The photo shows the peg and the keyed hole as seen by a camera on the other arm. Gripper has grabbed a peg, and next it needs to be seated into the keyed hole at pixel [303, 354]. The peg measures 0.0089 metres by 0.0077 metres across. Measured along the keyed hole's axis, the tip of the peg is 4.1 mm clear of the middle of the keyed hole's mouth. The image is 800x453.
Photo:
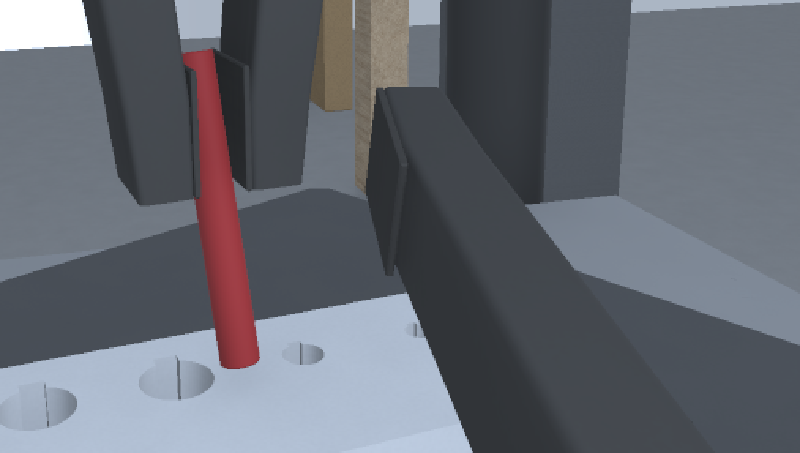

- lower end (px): (240, 362)
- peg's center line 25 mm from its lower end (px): (220, 233)
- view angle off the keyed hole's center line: 61.5°
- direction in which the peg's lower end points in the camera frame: [0.15, 0.99, 0.07]
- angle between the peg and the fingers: 11.4°
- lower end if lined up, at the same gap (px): (303, 335)
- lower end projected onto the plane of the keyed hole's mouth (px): (240, 381)

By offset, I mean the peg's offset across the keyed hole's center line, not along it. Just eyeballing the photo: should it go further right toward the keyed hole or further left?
It should go further right.

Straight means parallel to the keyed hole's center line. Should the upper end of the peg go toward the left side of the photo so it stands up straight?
No

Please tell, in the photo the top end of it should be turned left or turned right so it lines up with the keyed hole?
right

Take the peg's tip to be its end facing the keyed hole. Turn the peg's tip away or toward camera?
away

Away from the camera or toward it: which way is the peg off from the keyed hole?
toward

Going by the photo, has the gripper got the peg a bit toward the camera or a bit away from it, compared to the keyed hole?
A bit toward the camera, 10 mm.
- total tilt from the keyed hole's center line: 11.4°
